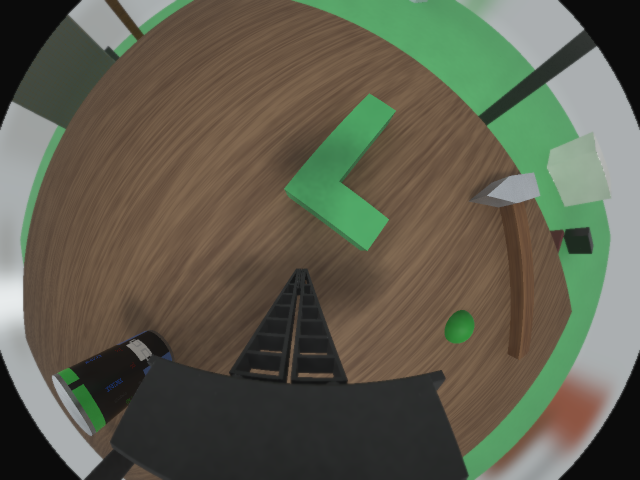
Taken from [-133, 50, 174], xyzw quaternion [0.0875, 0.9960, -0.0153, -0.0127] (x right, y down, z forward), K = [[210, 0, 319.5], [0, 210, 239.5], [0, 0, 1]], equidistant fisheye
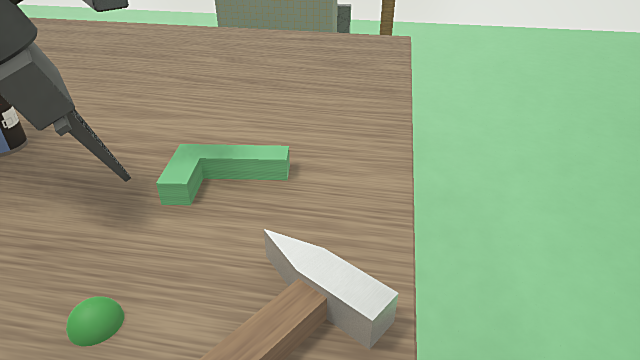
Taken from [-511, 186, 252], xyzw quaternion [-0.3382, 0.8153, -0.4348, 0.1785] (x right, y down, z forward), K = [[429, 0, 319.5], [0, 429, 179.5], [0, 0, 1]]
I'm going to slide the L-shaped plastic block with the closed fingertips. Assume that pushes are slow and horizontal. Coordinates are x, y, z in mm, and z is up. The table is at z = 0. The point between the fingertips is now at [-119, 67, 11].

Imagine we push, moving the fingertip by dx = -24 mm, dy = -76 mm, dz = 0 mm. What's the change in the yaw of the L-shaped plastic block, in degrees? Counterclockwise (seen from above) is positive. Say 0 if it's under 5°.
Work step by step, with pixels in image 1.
The push goes from [301, 272] to [314, 173].
In image 1, it goes mostly up.
The center of mass is at [346, 167].
The push's line passes left of the center of mass.
Pushing up, left of the center of mass, turns it clockwise.
Answer: -15
